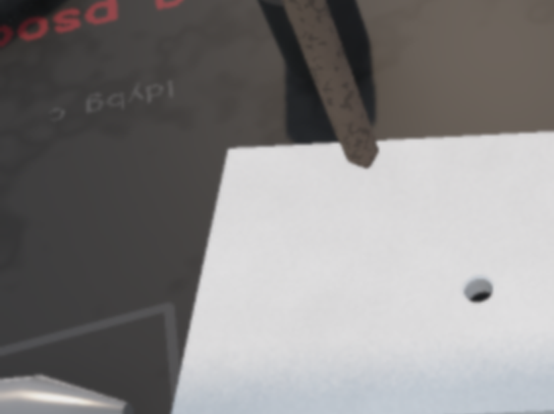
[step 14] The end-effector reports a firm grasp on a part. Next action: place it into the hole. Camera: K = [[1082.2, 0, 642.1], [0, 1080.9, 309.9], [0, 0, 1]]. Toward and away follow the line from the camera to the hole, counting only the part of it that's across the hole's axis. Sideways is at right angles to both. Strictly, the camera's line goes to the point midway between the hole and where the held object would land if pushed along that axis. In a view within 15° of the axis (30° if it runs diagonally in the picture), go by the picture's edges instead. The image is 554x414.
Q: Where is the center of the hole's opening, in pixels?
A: (478, 289)
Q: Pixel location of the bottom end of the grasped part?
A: (367, 166)
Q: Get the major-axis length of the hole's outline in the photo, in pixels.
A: 30 px
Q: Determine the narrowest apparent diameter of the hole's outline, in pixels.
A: 24 px
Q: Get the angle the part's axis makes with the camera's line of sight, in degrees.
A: 44 degrees
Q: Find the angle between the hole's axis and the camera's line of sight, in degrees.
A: 34 degrees
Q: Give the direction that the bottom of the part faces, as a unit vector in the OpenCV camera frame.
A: [0.04, 0.56, 0.83]
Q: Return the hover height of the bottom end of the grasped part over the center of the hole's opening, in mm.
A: 43.2 mm
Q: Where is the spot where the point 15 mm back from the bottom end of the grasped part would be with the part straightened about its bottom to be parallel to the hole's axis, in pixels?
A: (335, 87)
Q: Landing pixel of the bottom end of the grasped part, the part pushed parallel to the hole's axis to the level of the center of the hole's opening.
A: (433, 330)
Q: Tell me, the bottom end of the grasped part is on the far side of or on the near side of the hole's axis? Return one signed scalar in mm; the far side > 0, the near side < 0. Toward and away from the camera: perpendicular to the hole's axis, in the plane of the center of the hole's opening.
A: -5.0
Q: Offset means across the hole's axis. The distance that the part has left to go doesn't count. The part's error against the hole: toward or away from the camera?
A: Toward
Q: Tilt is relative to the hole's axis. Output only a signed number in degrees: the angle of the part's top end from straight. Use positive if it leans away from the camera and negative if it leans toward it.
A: 2
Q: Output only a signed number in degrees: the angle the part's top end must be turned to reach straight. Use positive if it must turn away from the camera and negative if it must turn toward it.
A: -2
